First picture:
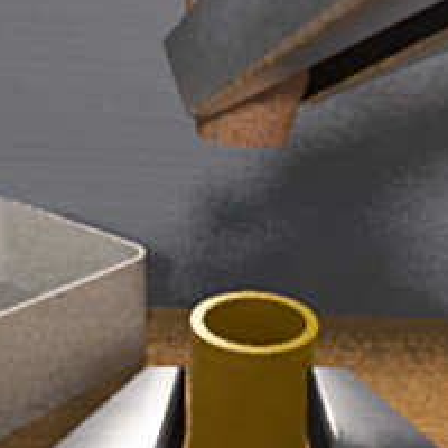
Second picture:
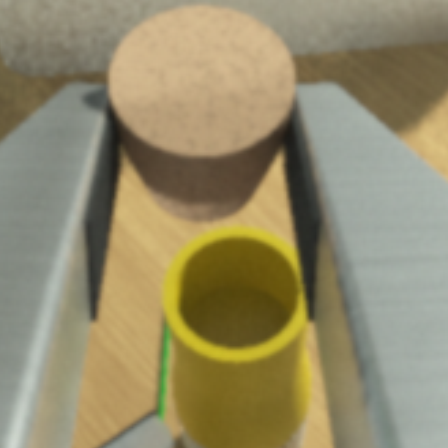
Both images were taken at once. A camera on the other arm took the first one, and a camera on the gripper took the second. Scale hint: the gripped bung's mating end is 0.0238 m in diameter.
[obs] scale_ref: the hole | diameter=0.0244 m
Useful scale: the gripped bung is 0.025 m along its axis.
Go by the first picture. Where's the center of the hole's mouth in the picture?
(254, 320)
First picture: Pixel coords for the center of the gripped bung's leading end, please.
(242, 136)
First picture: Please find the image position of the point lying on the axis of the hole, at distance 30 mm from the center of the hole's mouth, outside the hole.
(261, 195)
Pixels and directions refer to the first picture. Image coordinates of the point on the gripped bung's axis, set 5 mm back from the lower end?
(244, 111)
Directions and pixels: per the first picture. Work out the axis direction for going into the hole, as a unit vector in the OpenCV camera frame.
[-0.05, 0.90, 0.43]
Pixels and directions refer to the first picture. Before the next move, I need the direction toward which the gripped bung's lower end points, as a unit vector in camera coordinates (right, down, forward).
[-0.08, 0.91, 0.40]
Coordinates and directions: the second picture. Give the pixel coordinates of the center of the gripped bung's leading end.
(202, 171)
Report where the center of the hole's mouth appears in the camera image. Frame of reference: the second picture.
(237, 291)
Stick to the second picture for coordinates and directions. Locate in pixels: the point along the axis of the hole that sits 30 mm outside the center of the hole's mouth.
(233, 220)
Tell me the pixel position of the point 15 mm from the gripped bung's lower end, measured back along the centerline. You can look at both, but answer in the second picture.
(202, 117)
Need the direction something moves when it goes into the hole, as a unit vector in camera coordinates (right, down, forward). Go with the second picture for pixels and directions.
[0.05, 0.67, 0.74]
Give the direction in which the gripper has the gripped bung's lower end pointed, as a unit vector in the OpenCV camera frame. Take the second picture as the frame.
[0.00, 0.67, 0.74]
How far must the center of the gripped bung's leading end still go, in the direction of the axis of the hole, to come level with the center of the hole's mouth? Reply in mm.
42.9 mm
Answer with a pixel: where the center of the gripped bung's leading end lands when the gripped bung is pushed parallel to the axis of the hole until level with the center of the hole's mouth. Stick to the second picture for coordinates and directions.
(213, 282)
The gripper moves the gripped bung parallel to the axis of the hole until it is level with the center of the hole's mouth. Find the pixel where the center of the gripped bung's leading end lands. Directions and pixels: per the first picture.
(234, 323)
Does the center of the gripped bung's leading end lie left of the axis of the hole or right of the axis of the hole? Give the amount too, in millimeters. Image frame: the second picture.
4.5 mm left
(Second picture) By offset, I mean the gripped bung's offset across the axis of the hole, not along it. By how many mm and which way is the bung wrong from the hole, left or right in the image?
4.5 mm left
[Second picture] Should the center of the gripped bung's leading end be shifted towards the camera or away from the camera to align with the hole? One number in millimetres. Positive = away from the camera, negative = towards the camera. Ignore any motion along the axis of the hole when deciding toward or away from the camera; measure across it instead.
-2.4
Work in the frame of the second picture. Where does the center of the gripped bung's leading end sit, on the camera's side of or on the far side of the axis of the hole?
Far side
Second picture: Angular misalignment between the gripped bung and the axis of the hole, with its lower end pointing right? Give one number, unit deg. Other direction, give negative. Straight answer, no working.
-3
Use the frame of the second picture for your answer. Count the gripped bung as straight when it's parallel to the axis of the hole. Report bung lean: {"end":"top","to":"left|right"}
{"end":"top","to":"right"}
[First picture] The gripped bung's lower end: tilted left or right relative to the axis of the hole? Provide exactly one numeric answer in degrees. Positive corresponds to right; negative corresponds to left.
-2
